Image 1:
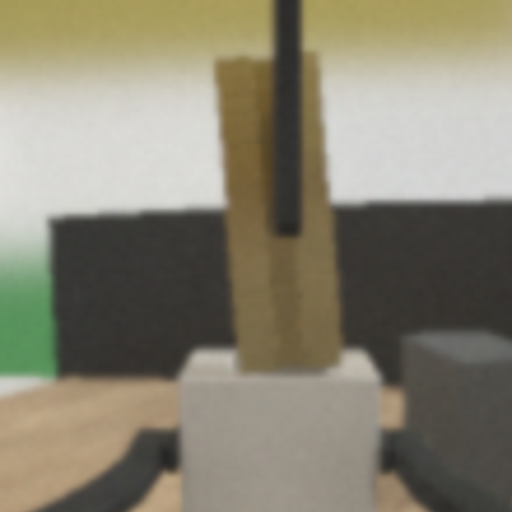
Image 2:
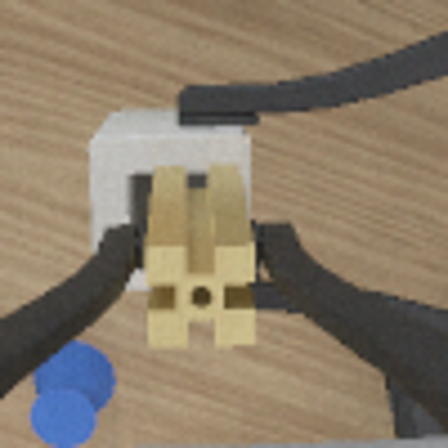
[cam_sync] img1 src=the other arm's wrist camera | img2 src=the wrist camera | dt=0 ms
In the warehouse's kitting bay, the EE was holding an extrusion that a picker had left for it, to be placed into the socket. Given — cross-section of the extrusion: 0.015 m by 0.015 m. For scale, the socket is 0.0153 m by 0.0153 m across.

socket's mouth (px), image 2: (170, 214)
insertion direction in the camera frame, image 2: [0.01, -0.22, 0.98]
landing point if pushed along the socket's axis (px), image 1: (290, 367)
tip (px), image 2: (197, 204)
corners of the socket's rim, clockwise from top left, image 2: (127, 173), (212, 171), (213, 254), (130, 255)
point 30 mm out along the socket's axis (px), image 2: (166, 255)

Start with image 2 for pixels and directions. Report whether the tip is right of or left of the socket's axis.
right

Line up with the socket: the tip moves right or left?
left
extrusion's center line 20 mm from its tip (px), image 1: (280, 230)
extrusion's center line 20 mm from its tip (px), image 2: (198, 239)
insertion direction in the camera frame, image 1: [0.00, 0.98, 0.19]
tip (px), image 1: (290, 362)
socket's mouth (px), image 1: (279, 363)

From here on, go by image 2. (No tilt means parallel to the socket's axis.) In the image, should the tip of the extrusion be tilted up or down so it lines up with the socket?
down
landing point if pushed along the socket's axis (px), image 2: (197, 204)
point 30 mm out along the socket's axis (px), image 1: (279, 170)

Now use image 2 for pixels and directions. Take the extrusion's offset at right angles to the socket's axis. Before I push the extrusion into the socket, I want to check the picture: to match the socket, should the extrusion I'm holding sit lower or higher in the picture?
lower

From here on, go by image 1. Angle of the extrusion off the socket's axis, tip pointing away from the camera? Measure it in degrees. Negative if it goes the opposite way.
0
